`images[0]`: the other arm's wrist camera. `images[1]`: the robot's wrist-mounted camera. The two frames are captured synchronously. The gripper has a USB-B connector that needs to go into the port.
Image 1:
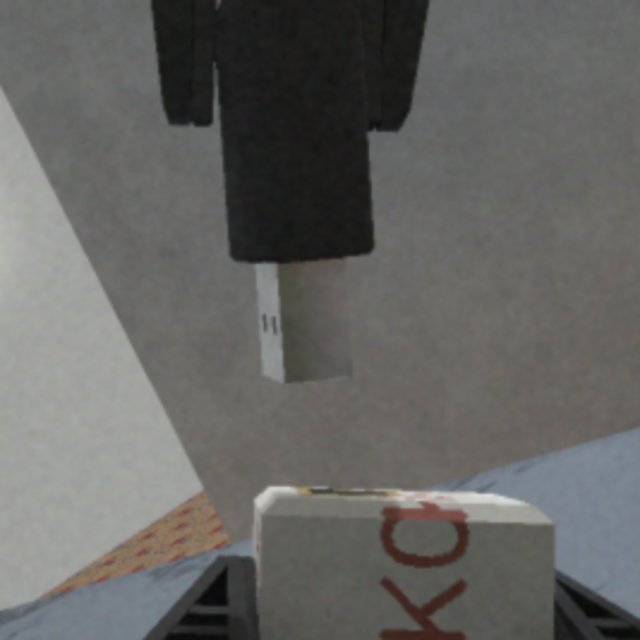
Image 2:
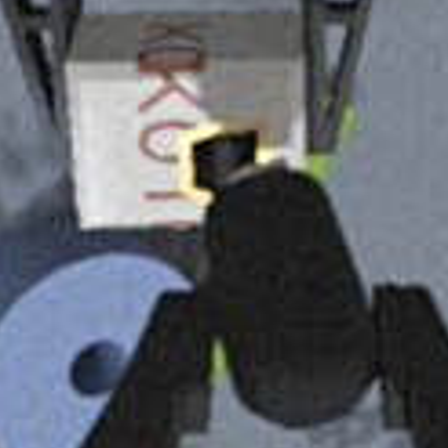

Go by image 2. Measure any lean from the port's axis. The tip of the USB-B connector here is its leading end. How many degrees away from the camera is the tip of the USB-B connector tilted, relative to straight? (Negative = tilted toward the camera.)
10°
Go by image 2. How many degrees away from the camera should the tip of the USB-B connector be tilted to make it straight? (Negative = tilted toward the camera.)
-10°
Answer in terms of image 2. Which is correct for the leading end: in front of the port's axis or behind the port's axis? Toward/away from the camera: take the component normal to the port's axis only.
In front
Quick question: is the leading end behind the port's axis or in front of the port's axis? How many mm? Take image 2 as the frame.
In front, 2.2 mm
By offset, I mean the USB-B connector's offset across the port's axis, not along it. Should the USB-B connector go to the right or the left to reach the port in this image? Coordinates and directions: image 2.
The left
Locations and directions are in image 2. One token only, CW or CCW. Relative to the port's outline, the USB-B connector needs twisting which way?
CW
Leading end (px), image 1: x=308, y=378
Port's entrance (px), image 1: x=348, y=492
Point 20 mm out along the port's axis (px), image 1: x=353, y=294
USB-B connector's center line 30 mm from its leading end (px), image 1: x=289, y=73
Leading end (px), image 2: x=262, y=197
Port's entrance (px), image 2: x=224, y=164
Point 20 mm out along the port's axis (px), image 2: x=218, y=255
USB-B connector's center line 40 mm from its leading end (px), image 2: x=305, y=363
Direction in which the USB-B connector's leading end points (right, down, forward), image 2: [-0.12, -0.26, 0.96]
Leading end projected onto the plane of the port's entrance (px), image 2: x=263, y=148
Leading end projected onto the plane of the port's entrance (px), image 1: x=305, y=492
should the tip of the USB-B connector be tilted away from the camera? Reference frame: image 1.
no
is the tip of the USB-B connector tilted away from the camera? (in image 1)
yes
